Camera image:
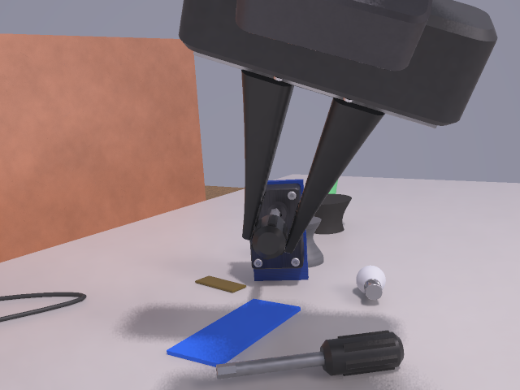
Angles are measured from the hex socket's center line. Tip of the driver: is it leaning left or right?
Left.
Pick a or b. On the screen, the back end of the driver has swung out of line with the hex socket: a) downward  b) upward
b
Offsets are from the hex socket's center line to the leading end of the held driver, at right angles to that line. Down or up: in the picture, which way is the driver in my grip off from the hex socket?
up
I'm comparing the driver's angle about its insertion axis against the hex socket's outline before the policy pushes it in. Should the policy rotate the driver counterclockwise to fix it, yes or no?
Yes.
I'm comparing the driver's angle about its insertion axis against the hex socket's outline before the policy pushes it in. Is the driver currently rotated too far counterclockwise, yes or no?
No.
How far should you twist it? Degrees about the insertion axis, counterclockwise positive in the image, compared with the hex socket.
+20
